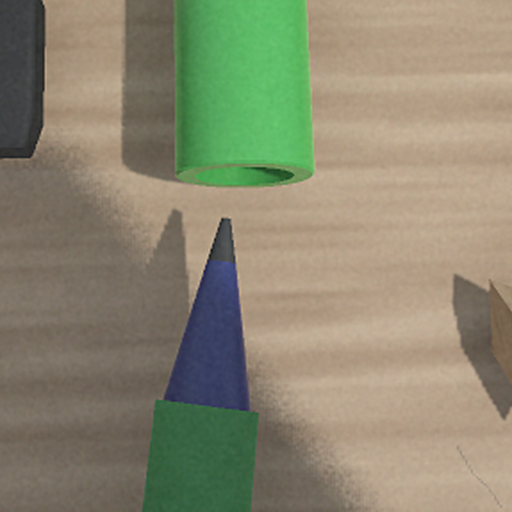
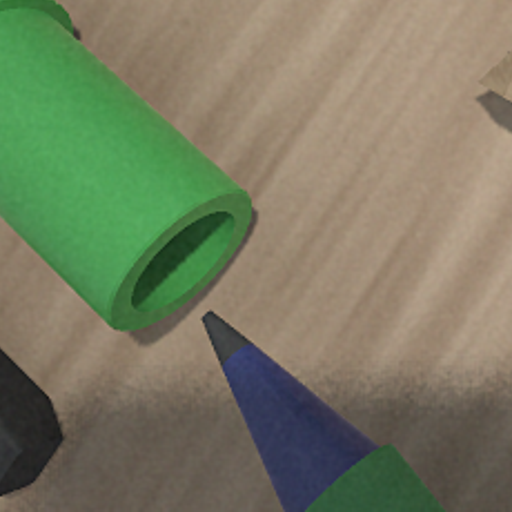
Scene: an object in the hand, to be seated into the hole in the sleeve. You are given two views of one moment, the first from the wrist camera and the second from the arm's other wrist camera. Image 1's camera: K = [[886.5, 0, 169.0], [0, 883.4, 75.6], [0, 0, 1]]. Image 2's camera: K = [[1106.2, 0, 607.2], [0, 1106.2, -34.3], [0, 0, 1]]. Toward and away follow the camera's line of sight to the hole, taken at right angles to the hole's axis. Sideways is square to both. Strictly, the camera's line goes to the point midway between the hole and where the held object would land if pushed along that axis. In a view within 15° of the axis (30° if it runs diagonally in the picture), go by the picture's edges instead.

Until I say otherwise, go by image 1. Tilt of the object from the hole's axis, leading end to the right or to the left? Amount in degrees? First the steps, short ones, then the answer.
Leading end at (225, 218)
30 mm back along its center line: (206, 414)
If it were straight, that would be at (229, 415)
The difference has a component of 23.1 px to the left
At about 6.6 px/mm, that's 23.1 / 6.6 = 3.5 mm
Its back end leans asin(3.5 / 30) = 7° that way, so its leading end points to the right
So: 7° right
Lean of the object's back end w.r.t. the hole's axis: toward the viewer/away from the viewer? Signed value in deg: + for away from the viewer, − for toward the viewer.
-3
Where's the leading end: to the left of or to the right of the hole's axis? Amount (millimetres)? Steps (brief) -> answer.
Leading end at (225, 218), hole at (244, 176)
Gap along the axis ≈ 7.0 mm
Pushed straight in, it lands at (225, 176)
Its miss has a component of 19.3 px to the left
Scale that way ≈ 6.08 px/mm
Offset = 19.3 / 6.08 = 3.2 mm
So: 3.2 mm left
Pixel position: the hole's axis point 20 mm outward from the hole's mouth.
(247, 301)
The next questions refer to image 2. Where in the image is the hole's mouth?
(185, 261)
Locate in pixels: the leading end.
(206, 315)
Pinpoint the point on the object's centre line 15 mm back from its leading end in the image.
(274, 404)
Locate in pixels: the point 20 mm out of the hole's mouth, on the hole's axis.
(290, 361)
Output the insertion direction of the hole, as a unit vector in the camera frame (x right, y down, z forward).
[-0.78, -0.56, 0.29]
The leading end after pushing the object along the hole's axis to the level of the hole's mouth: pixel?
(171, 280)
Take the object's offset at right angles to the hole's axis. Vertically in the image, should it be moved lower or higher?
Higher
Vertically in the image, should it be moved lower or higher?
Higher
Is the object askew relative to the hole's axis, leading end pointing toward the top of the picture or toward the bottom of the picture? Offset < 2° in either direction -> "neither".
up
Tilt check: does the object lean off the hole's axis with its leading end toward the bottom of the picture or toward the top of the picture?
up
